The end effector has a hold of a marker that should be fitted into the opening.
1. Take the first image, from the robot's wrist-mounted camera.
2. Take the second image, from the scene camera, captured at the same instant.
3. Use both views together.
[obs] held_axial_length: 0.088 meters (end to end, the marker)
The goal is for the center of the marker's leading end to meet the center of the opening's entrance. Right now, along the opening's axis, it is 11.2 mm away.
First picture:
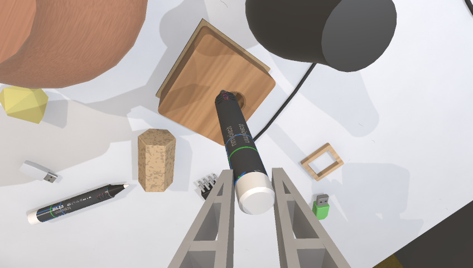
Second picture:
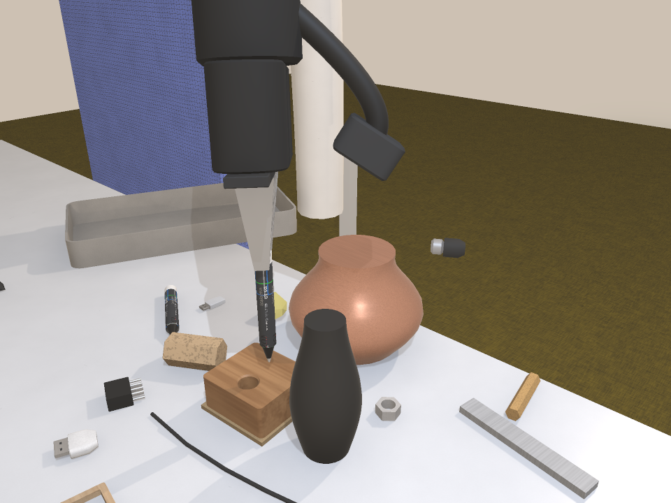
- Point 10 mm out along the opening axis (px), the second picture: (247, 370)
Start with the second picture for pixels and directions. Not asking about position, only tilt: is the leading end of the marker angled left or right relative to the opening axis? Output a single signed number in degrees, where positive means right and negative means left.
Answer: 0
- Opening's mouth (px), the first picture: (233, 103)
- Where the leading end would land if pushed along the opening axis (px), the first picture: (219, 83)
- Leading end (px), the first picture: (222, 90)
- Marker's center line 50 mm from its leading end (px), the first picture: (236, 136)
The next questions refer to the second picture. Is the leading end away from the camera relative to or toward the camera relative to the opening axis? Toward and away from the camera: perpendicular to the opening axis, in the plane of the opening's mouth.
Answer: Away
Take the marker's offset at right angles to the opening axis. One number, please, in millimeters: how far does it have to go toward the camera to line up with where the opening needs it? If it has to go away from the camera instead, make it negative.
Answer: +5.6 mm
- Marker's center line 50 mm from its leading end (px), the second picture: (265, 301)
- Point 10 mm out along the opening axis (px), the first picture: (235, 110)
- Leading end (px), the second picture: (269, 361)
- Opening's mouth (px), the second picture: (248, 381)
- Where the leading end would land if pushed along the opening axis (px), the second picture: (269, 374)
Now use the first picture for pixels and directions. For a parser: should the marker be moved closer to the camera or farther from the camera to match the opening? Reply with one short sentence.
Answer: It should be moved farther from the camera.
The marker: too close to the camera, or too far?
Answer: Too close
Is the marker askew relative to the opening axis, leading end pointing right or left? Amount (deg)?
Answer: 0 degrees
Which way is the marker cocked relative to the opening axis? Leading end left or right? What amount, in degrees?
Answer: 0 degrees
